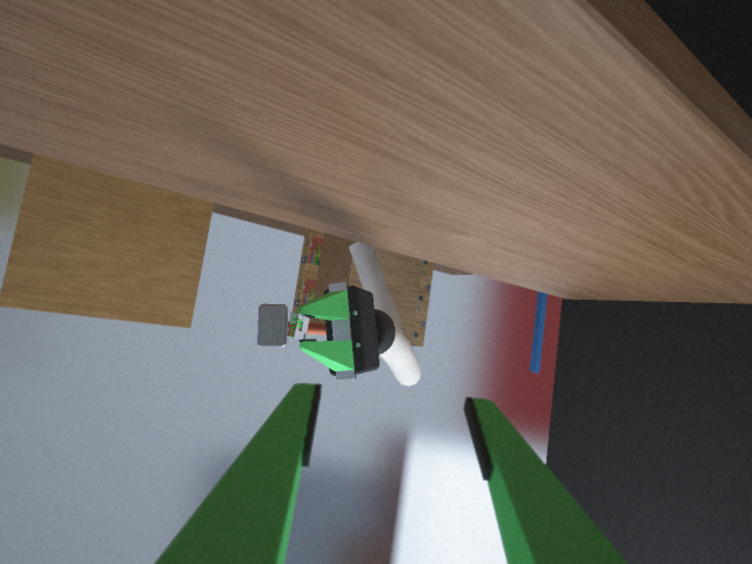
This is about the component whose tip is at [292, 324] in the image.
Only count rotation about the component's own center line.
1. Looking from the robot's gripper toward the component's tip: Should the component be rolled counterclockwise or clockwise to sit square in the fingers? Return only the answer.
Clockwise

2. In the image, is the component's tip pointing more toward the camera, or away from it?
Toward
